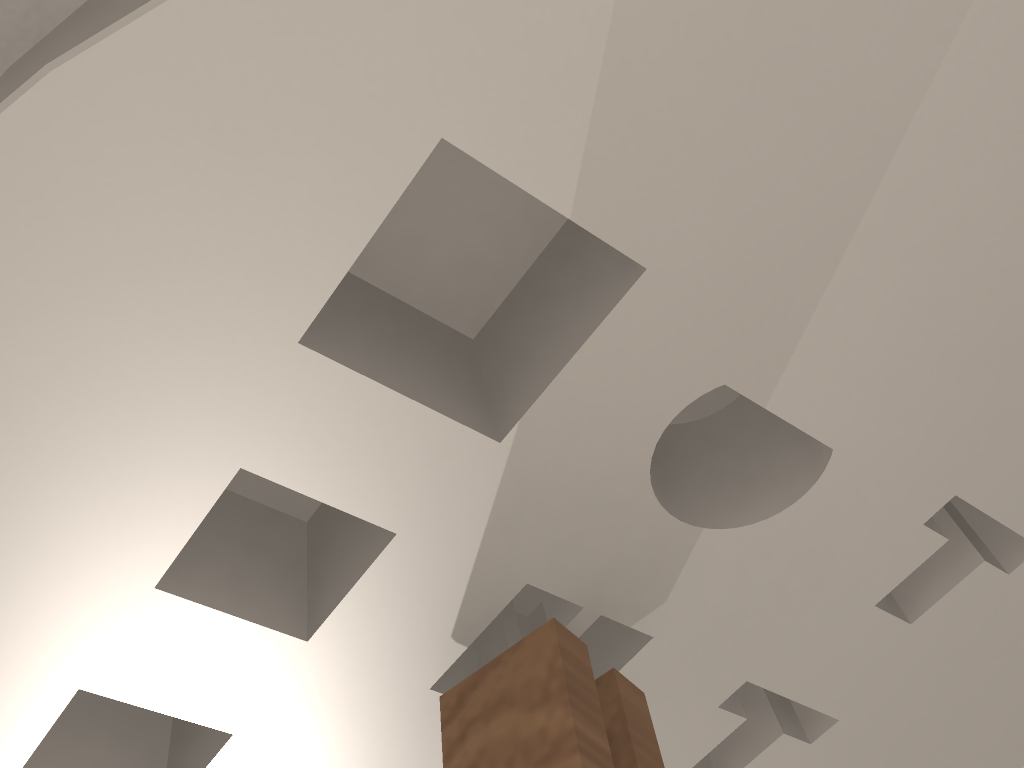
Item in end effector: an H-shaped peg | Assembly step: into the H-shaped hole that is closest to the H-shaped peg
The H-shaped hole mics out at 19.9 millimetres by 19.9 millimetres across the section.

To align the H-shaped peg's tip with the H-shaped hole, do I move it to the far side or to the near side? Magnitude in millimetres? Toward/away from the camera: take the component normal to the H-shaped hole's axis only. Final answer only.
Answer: 0 mm
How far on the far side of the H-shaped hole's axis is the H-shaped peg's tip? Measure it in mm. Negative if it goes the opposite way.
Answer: 0
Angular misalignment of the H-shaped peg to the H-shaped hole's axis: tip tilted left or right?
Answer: right
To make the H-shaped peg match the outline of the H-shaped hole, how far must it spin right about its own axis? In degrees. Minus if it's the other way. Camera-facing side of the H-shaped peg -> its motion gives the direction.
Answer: -13
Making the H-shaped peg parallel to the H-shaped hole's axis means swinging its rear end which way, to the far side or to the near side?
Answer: far side
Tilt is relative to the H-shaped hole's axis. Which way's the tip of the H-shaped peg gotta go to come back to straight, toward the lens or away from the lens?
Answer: Toward
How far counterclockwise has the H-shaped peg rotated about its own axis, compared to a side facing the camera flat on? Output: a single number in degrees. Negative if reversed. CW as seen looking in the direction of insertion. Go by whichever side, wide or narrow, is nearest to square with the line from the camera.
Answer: 33
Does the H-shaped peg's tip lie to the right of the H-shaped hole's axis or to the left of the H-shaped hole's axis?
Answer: left
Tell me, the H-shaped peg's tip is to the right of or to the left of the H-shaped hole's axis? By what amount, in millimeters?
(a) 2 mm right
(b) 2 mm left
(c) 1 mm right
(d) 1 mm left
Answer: d
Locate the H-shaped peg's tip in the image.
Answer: (542, 691)
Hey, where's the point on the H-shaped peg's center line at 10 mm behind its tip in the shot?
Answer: (553, 760)
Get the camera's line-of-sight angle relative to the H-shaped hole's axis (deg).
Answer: 51
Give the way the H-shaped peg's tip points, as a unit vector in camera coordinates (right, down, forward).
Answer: [-0.09, -0.50, 0.86]
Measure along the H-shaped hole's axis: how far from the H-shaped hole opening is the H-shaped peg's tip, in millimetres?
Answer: 4 mm
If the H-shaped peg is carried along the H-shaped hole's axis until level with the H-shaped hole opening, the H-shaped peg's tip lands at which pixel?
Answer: (536, 667)
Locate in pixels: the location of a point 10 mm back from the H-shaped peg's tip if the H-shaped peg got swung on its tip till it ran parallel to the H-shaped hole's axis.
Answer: (559, 763)
